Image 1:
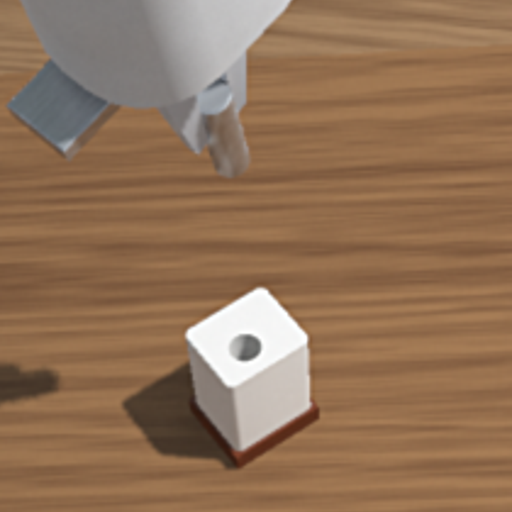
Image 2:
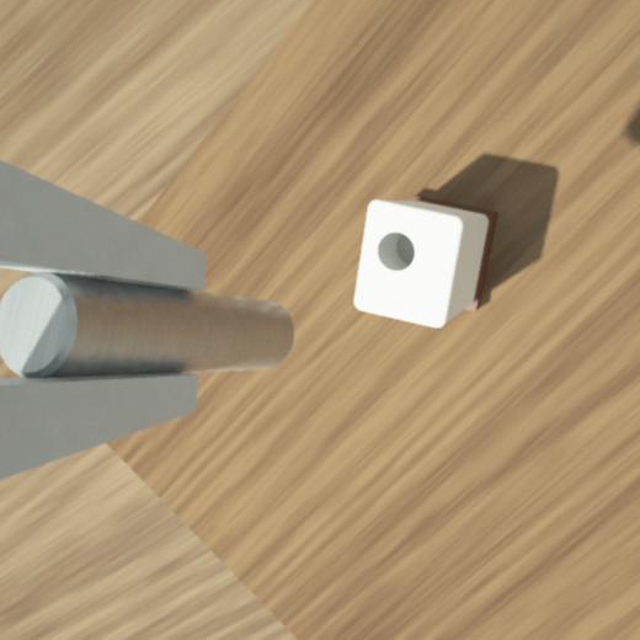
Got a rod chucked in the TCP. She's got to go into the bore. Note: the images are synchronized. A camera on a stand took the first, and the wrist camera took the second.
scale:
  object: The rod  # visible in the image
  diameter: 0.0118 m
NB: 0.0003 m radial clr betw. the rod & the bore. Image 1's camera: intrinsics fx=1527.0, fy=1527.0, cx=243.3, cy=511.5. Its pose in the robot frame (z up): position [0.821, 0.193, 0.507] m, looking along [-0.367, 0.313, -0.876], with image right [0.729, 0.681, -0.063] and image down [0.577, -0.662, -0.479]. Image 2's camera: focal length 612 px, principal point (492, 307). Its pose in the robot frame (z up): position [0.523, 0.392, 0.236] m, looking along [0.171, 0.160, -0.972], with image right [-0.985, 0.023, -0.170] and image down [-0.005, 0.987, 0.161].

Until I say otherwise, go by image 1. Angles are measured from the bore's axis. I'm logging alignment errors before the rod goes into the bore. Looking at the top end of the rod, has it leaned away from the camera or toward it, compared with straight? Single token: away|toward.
toward
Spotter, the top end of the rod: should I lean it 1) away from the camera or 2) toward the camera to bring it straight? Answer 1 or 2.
1
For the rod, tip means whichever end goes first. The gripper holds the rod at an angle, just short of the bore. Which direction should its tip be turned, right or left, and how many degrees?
Left, 5.5 degrees
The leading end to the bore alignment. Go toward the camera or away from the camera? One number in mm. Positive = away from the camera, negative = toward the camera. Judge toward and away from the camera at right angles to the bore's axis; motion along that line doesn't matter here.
-9.7
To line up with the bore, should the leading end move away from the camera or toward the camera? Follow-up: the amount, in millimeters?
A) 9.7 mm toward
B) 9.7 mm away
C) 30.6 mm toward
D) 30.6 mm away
A
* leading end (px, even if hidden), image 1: (231, 161)
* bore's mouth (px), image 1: (245, 347)
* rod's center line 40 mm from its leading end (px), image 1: (211, 96)
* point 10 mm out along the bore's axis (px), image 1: (243, 331)
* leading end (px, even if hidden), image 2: (266, 334)
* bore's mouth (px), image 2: (396, 251)
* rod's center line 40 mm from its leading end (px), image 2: (36, 324)
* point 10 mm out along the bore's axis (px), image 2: (385, 254)
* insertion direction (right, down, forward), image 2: [0.17, -0.16, 0.97]
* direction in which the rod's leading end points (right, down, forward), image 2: [0.28, 0.07, 0.96]
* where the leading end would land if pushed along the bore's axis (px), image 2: (415, 277)
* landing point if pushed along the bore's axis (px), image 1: (248, 325)
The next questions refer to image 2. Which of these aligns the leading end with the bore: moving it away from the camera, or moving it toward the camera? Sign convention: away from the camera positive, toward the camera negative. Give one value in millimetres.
+3.5
